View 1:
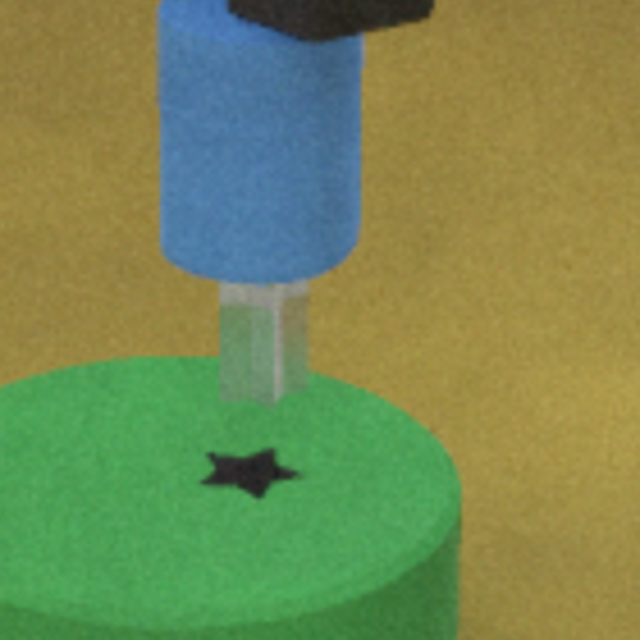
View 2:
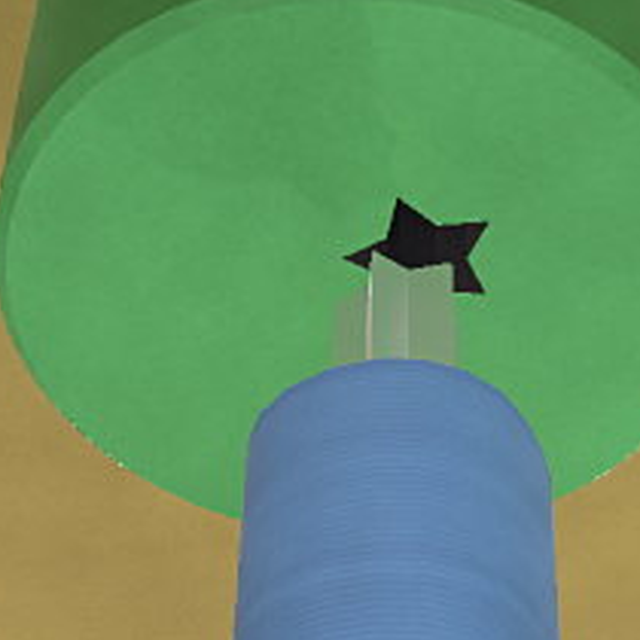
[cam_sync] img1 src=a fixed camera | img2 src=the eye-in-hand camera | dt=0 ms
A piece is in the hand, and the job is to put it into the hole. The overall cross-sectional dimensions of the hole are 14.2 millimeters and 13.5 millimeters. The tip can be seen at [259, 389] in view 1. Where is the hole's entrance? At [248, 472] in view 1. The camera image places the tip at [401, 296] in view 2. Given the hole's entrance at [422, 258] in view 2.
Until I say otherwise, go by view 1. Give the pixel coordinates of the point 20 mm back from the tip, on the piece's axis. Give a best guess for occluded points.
[260, 243]
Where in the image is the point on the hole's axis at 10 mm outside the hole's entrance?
[248, 400]
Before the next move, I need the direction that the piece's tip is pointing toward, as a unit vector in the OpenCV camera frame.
[-0.02, 0.88, 0.47]
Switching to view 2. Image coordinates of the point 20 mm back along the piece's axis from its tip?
[399, 468]
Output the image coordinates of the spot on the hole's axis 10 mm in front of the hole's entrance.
[422, 335]
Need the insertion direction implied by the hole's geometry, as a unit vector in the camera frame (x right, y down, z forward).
[0.01, -0.83, 0.57]
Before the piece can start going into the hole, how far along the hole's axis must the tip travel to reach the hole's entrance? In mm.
9.3 mm
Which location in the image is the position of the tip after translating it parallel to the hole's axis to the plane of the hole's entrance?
[402, 224]
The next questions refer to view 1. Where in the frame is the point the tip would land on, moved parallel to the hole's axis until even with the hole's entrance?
[259, 456]
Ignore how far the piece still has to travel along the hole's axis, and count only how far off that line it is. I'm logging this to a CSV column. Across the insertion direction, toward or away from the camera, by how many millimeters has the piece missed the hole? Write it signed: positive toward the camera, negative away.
-4.2
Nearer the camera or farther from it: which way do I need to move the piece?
Nearer the camera.
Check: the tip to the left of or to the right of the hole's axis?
right
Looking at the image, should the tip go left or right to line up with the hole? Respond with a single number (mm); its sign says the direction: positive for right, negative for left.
-1.4
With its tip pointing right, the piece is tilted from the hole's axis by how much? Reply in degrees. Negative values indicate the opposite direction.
0
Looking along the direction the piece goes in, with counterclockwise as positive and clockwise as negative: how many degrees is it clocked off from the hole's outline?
7°
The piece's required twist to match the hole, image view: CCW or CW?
CW
